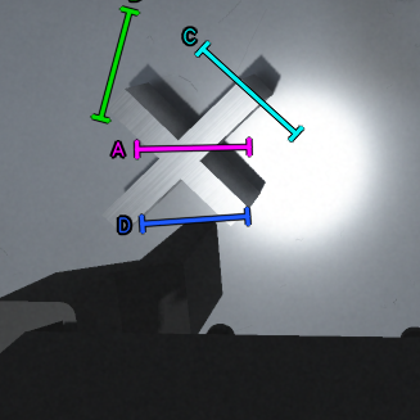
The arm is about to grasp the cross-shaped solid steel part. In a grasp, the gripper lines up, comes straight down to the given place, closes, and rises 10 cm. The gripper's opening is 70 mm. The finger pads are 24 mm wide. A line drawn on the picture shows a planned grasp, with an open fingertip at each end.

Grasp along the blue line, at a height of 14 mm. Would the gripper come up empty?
Yes
